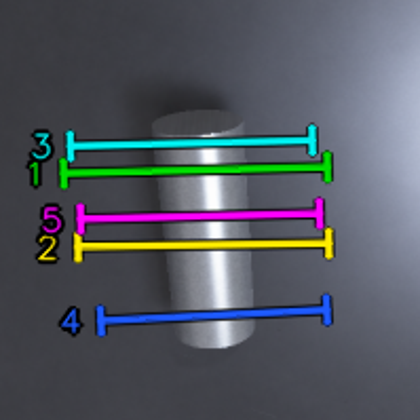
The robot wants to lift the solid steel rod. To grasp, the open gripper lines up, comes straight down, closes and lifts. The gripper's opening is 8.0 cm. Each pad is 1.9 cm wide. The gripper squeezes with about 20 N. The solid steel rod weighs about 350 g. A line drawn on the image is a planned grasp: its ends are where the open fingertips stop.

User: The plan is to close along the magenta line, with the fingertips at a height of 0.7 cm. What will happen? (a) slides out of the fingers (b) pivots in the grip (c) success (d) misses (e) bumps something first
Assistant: c
